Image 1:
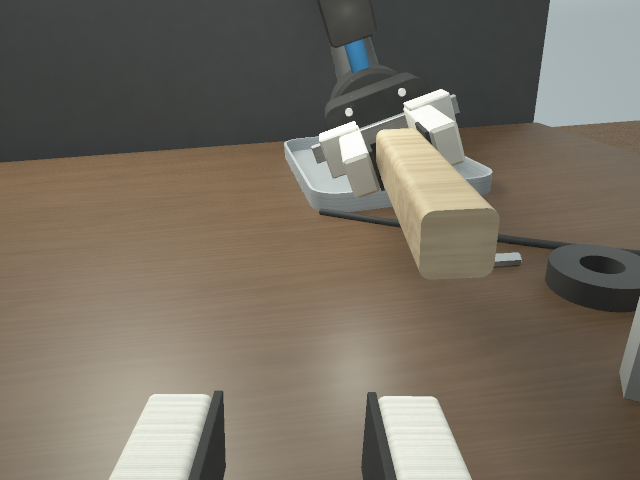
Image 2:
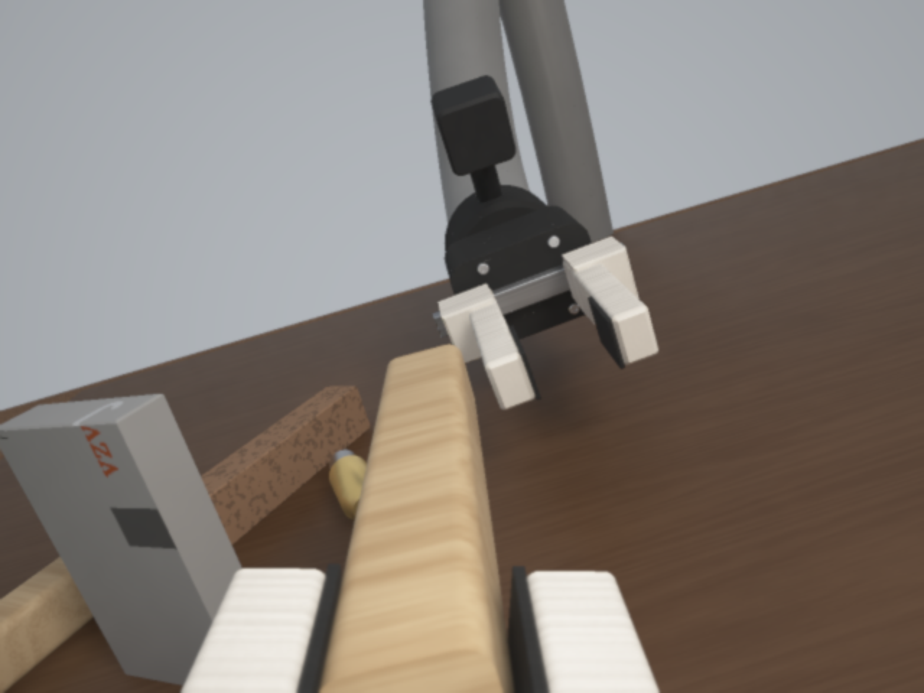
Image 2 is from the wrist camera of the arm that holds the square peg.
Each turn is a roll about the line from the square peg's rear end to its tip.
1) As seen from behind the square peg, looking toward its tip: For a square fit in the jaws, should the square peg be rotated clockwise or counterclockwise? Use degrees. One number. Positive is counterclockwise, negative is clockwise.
-17
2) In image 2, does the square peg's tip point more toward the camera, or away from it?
Away
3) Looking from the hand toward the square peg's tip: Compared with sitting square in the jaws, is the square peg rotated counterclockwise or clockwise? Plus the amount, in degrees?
Counterclockwise, 17 degrees
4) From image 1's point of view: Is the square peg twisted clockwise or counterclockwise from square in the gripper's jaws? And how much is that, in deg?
Clockwise, 17 degrees
